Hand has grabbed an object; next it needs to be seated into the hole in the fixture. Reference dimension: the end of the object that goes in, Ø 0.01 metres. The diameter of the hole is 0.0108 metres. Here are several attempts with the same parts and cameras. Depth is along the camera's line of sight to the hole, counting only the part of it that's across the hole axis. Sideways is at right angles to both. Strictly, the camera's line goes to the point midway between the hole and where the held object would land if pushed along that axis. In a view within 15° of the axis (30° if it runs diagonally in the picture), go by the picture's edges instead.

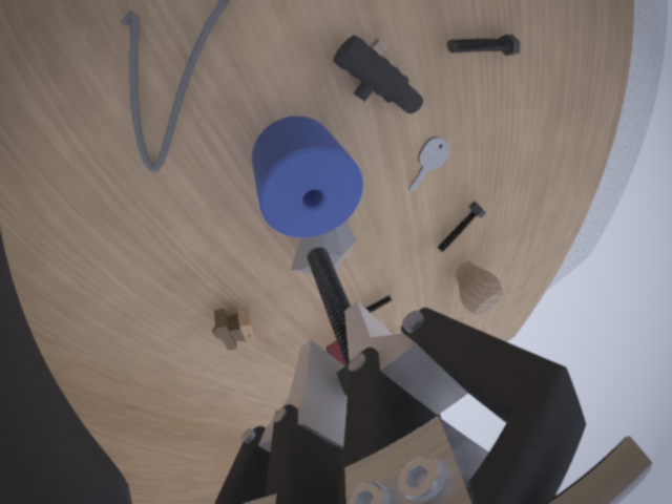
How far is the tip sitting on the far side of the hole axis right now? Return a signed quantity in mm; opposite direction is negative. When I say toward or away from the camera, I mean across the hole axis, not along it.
8

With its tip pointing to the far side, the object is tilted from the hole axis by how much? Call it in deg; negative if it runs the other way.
0
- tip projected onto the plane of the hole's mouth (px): (302, 217)
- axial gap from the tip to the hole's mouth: 28 mm

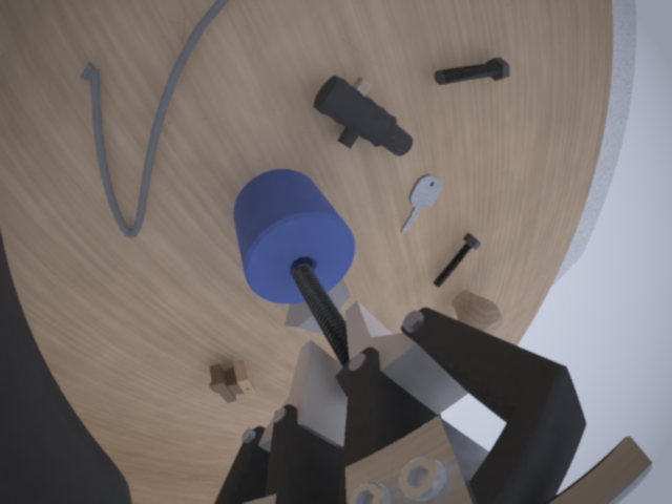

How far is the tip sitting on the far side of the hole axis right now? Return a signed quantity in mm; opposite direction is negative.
1

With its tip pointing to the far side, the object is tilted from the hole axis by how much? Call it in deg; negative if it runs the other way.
2
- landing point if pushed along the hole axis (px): (300, 270)
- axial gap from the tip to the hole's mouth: 1 mm

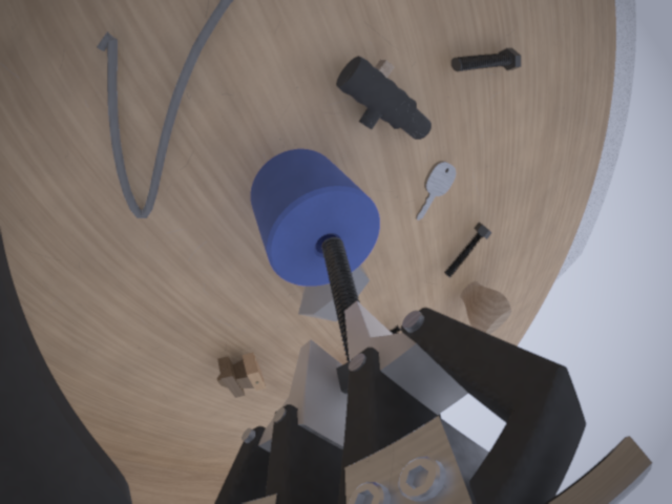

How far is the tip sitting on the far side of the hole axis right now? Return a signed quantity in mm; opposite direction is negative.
0

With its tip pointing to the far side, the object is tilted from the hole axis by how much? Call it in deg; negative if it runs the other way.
-4
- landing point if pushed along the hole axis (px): (331, 242)
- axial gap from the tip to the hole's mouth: 1 mm

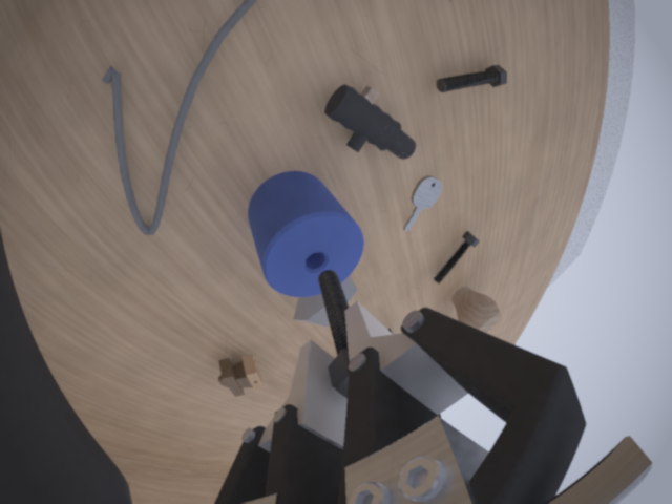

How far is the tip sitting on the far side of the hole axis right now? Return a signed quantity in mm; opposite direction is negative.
3

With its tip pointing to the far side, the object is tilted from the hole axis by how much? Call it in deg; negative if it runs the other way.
17
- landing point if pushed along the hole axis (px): (321, 265)
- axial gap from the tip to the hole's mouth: 10 mm

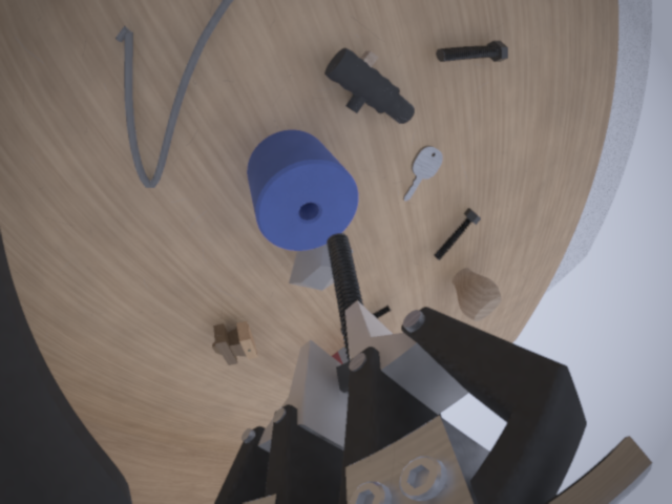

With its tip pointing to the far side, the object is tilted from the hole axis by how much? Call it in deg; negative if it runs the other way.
-5
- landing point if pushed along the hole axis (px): (319, 208)
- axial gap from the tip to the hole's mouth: 26 mm

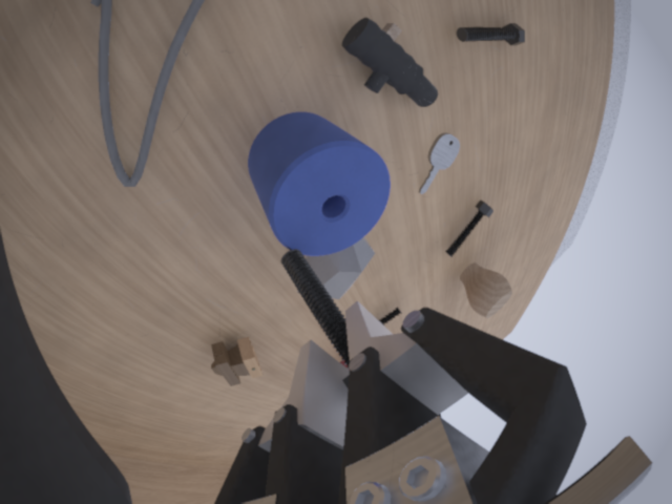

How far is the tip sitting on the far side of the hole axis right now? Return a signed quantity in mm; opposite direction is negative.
9

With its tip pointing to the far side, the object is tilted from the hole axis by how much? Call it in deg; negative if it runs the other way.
-12
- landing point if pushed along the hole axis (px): (290, 255)
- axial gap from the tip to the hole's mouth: 1 mm

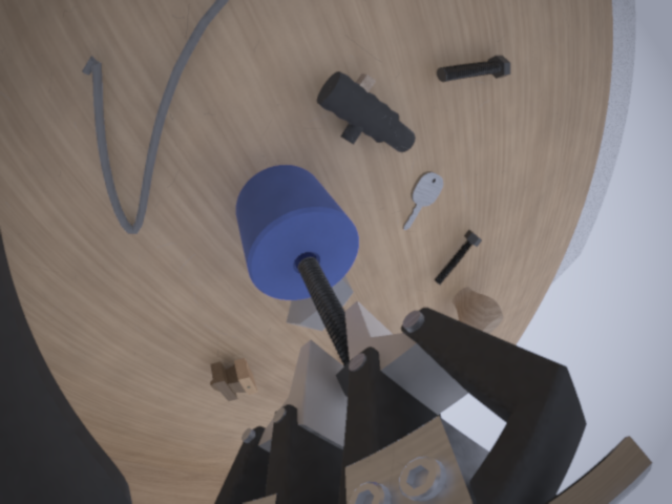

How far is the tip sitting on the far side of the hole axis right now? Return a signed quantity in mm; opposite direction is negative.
0

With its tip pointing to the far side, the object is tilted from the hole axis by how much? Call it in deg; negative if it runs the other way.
0
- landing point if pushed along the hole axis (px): (306, 263)
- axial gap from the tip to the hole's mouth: 1 mm

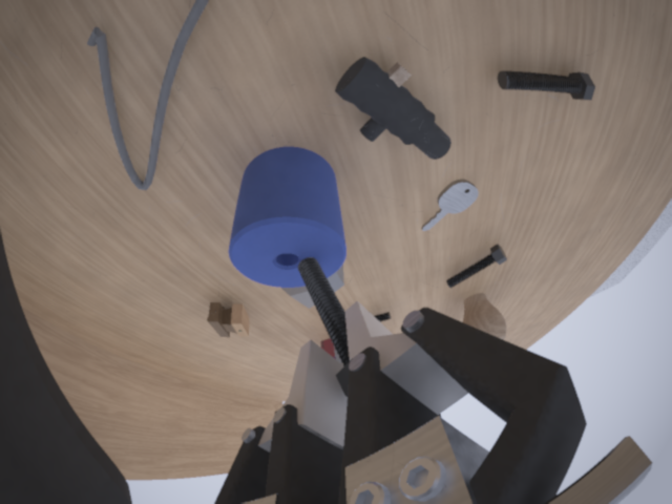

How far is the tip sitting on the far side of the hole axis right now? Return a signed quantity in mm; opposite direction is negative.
0

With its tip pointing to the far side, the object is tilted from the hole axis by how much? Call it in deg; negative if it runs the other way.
15
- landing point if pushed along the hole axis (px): (307, 261)
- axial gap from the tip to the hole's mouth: 2 mm
